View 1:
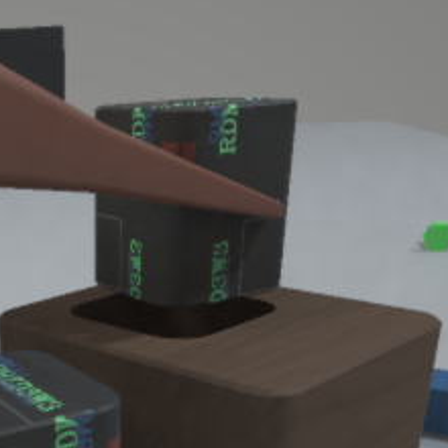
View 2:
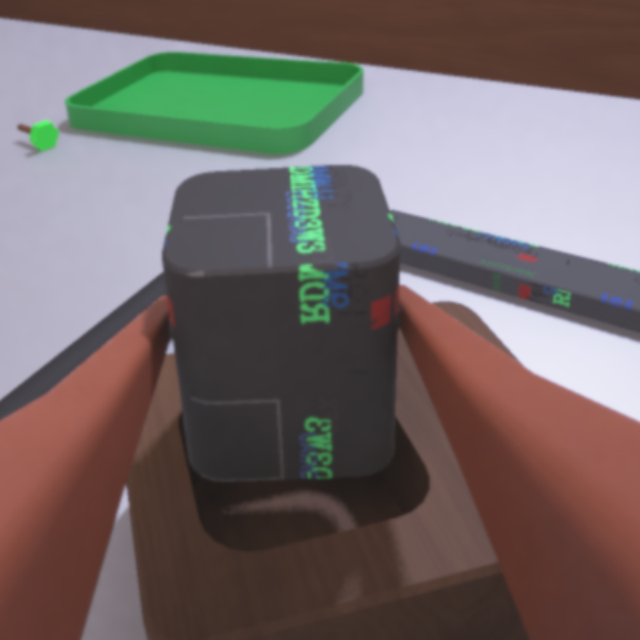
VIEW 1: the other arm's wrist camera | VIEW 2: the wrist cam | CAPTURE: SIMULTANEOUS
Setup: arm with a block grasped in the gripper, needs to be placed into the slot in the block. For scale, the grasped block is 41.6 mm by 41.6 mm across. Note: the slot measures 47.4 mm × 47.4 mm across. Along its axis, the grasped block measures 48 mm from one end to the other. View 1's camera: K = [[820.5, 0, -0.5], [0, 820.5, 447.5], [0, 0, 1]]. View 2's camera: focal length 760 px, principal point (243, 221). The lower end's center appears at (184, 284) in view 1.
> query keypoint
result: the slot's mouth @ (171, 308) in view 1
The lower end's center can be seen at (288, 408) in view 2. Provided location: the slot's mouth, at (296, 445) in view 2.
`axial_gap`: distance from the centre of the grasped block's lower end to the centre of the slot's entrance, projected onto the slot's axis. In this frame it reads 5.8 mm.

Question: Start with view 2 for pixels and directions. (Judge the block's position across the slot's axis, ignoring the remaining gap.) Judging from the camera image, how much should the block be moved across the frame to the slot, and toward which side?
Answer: 1.3 mm toward the right
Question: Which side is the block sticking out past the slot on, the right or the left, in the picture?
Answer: left
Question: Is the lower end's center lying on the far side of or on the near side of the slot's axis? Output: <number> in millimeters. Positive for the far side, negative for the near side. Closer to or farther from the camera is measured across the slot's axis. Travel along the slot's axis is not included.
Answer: 5.3
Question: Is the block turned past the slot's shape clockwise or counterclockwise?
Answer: clockwise
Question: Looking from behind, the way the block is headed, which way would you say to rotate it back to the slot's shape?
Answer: Counterclockwise.
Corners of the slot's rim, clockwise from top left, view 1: (54, 311), (160, 280), (291, 305), (185, 344)
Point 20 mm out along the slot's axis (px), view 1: (174, 237)
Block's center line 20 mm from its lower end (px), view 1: (187, 213)
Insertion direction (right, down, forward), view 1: [0.05, 0.91, 0.42]
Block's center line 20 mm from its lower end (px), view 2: (284, 333)
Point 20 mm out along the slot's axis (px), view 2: (293, 372)
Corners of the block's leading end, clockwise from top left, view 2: (202, 354), (369, 347), (396, 475), (189, 482)
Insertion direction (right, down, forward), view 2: [0.07, 0.88, 0.47]
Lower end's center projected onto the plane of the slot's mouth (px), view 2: (289, 428)
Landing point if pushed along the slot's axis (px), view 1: (183, 304)
